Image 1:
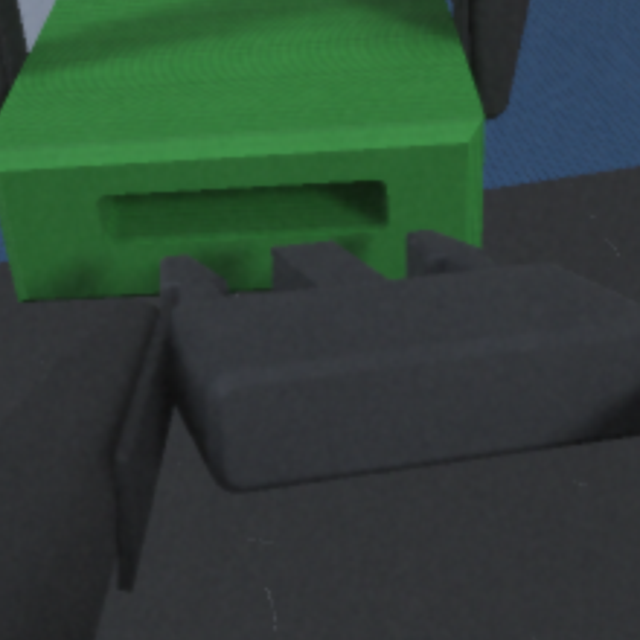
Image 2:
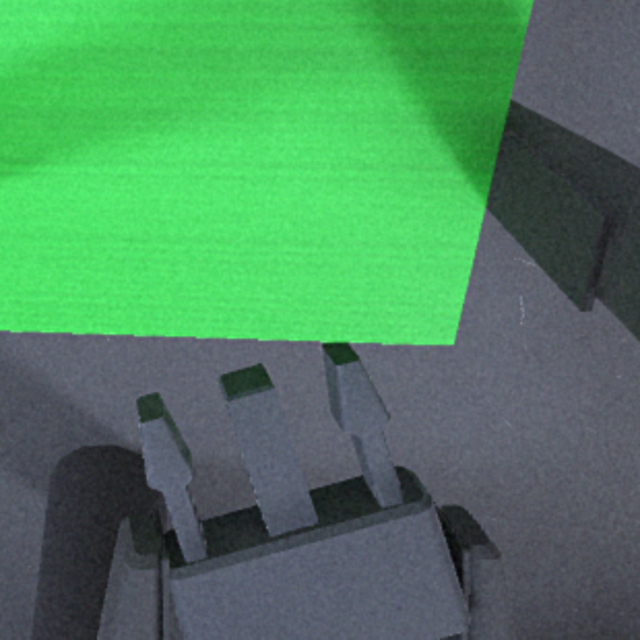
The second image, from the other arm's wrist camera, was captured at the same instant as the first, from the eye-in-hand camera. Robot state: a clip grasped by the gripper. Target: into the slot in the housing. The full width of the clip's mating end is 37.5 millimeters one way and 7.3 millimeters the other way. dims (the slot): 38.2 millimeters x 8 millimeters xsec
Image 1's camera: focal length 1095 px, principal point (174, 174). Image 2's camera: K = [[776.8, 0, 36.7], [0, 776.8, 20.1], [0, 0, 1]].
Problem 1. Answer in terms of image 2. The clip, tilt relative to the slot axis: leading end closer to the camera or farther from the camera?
farther

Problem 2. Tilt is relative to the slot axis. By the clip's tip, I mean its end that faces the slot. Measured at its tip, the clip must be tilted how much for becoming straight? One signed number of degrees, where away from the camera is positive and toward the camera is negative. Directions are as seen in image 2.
-15.2°

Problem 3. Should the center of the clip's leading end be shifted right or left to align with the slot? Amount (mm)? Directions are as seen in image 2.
7.9 mm left

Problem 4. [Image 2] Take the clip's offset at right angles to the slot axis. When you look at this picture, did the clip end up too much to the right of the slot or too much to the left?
right

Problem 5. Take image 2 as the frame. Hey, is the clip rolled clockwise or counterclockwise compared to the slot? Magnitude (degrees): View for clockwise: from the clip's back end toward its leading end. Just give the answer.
4.7° clockwise

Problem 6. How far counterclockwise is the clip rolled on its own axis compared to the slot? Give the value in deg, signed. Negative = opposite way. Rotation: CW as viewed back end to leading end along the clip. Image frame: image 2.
-4.7

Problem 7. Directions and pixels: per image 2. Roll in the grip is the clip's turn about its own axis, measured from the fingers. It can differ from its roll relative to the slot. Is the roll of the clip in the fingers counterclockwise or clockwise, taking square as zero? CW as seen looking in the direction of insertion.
counterclockwise
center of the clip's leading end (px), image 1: (301, 272)
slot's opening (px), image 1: (241, 213)
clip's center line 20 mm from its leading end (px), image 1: (361, 322)
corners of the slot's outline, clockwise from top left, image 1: (94, 195), (387, 179), (388, 231), (104, 246)
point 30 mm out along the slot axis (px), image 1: (230, 362)
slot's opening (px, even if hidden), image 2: (196, 292)
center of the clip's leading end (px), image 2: (244, 379)
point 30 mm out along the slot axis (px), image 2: (186, 440)
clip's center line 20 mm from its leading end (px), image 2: (283, 502)
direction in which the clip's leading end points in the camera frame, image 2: [-0.31, -0.95, -0.03]
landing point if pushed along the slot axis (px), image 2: (252, 299)
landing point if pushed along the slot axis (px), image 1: (300, 203)
